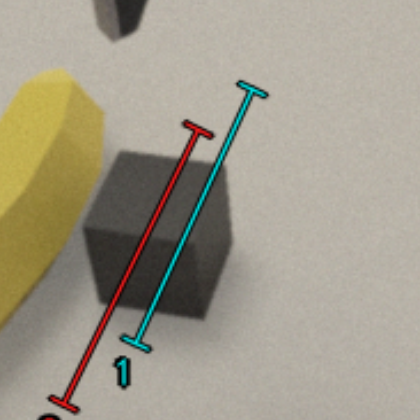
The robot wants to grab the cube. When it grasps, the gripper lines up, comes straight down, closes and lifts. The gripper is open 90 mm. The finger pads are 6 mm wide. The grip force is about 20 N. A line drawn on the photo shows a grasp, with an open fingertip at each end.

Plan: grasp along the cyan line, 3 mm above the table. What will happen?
It's held firmly, and lifts cleanly.
